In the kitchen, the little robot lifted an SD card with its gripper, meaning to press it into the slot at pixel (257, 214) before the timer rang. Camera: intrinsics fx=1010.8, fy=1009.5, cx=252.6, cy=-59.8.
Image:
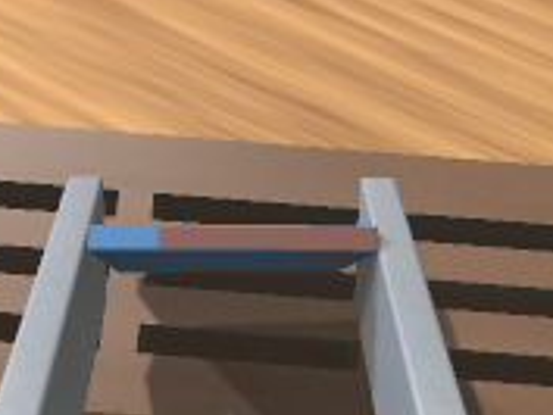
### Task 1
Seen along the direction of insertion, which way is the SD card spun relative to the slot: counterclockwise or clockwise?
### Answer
It's spun counterclockwise.
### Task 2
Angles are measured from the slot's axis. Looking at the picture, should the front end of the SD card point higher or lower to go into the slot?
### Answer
lower
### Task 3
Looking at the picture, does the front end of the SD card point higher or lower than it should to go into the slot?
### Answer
higher
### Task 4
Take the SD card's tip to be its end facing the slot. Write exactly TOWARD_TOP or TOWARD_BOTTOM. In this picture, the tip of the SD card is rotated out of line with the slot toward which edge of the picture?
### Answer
TOWARD_TOP
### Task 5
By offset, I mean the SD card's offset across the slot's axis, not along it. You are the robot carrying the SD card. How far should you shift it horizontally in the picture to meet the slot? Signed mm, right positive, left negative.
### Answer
+4 mm
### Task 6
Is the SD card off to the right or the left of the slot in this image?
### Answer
The left
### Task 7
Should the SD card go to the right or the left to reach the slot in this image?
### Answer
The right
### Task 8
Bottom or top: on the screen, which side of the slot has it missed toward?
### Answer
bottom
